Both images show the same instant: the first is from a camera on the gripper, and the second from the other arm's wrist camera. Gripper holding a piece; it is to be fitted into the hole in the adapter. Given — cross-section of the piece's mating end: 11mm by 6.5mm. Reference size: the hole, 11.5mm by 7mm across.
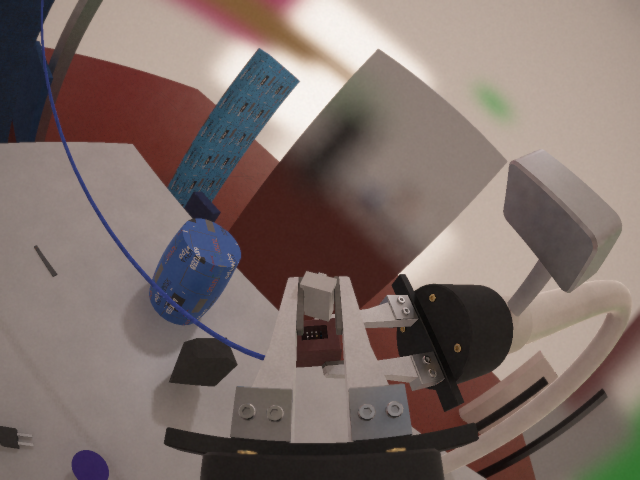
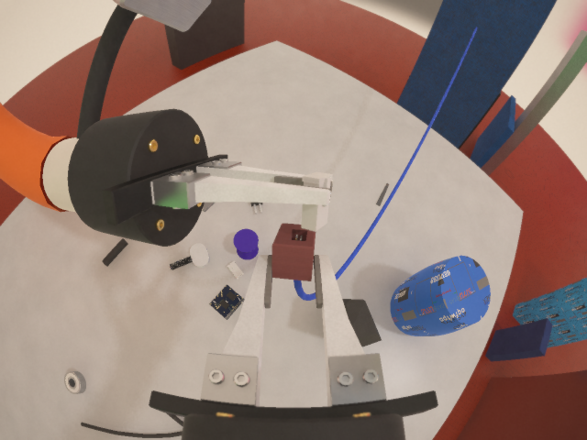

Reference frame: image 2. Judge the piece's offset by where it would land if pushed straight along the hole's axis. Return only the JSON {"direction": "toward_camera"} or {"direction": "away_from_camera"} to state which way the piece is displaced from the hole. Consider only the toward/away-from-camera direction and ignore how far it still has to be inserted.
{"direction": "toward_camera"}

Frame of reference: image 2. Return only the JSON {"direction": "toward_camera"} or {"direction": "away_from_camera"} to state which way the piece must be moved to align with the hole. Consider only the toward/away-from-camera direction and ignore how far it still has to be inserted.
{"direction": "away_from_camera"}

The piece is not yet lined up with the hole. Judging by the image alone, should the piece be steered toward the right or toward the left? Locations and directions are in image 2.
Toward the left

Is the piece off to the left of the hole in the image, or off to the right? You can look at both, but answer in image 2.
It's off to the right.

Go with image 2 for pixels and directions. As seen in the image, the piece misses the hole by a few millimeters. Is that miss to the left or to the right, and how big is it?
To the right, 6 mm

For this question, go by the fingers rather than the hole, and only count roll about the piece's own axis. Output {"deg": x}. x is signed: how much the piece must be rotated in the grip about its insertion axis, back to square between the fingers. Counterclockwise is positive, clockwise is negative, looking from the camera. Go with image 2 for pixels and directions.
{"deg": 20}

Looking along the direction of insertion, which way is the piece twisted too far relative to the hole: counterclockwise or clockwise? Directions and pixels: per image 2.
clockwise
